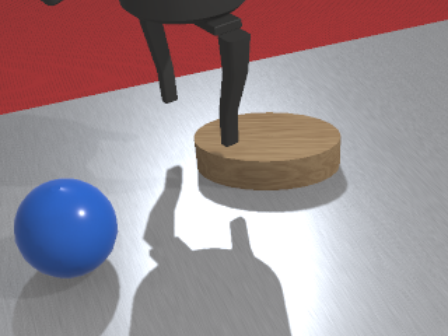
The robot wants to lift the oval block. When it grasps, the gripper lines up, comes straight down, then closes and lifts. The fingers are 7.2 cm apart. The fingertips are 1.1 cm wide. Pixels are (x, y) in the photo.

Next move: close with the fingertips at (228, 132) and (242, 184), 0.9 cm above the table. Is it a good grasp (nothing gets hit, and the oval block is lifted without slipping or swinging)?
Yes.
